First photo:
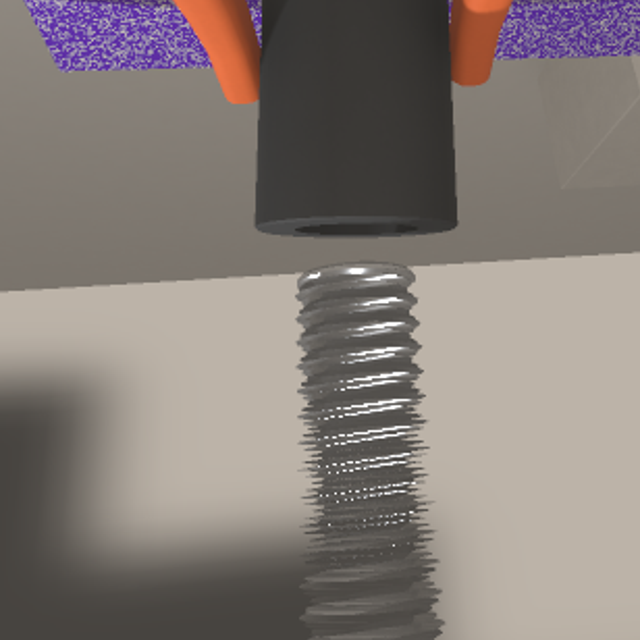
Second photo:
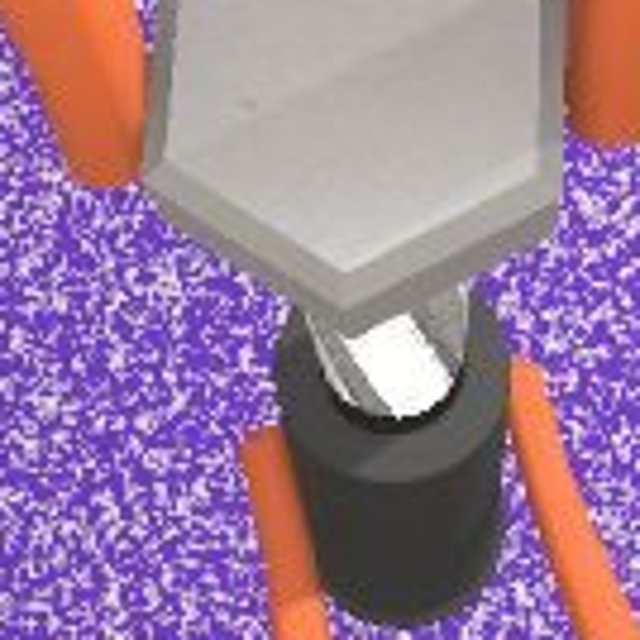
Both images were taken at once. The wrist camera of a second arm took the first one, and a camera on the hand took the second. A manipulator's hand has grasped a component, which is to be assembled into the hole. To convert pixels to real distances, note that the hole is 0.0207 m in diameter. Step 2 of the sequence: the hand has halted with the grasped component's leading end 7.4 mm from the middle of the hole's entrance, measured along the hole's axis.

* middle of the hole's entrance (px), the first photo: [356, 229]
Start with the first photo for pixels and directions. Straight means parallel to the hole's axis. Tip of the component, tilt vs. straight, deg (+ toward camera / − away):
-11°
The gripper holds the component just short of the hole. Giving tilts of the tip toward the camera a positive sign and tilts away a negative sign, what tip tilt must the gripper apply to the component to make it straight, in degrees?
+11°
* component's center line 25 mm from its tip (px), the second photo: [388, 311]
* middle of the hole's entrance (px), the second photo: [392, 364]
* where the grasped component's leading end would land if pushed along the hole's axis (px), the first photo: [355, 229]
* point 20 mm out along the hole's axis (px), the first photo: [357, 357]
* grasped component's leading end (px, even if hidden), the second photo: [392, 346]
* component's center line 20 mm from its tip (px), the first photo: [362, 408]
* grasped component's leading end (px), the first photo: [355, 275]
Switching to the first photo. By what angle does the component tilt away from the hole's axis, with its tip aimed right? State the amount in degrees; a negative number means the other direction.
-3
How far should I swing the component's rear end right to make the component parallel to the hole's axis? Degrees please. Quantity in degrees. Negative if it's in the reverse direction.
-3
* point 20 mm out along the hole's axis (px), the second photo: [388, 309]
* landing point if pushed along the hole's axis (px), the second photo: [393, 365]
